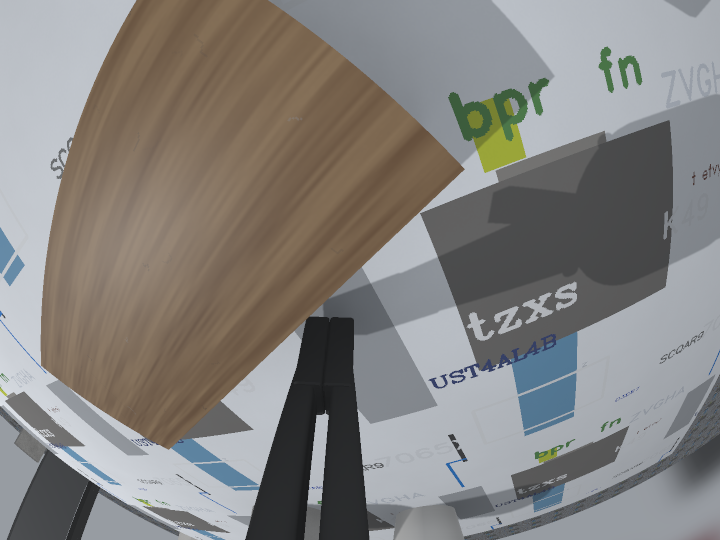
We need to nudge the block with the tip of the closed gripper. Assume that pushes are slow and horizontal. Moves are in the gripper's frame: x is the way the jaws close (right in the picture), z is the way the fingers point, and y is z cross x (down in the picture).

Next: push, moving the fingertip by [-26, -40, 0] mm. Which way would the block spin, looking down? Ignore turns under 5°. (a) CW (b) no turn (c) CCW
c

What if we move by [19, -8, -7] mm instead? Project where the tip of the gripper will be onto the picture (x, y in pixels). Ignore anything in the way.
[385, 331]

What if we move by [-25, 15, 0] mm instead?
[269, 358]
